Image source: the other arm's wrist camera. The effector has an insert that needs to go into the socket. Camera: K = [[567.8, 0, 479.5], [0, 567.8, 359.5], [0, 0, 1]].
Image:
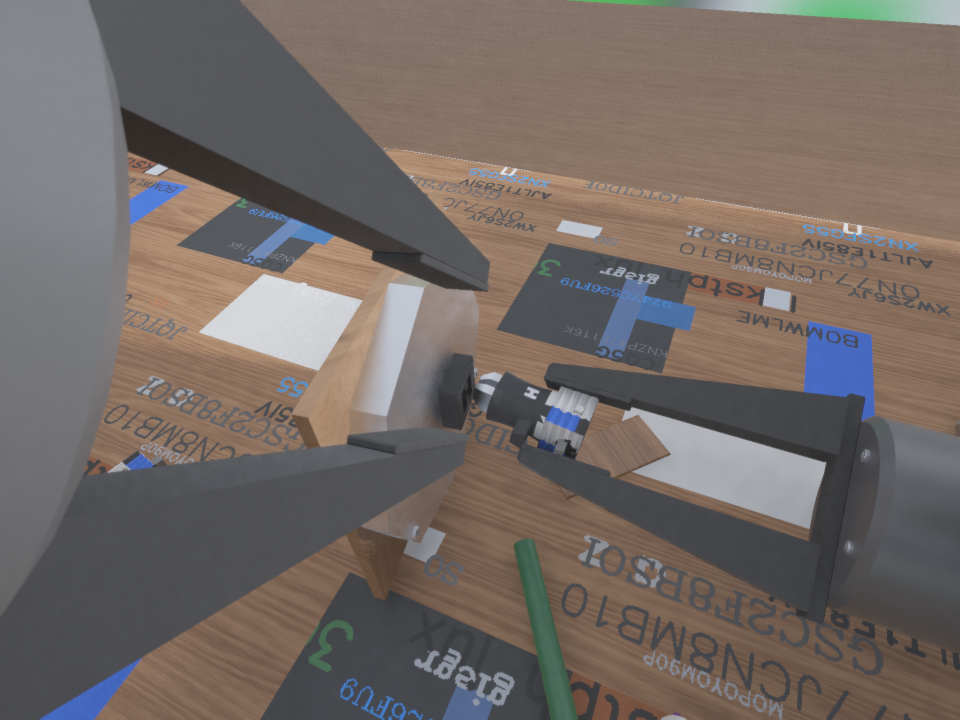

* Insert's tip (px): (477, 387)

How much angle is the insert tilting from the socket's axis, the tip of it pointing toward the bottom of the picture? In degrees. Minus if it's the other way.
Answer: -12
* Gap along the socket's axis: 3.9 mm

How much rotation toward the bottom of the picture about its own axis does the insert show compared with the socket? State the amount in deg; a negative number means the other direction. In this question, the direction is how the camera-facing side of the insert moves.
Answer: -2
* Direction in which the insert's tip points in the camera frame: [-0.90, -0.36, 0.23]

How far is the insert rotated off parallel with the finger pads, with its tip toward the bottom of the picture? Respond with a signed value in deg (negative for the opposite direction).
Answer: -5
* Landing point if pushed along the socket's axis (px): (469, 385)
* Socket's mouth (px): (467, 393)
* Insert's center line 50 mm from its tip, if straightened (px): (583, 405)
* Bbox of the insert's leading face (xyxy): [472, 375, 482, 398]
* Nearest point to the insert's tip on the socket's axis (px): (475, 394)

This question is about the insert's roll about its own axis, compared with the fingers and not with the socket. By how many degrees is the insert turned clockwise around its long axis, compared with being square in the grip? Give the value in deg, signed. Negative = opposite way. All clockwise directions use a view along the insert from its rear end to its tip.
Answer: 28
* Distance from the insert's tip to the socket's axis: 4.5 mm
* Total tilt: 13 degrees
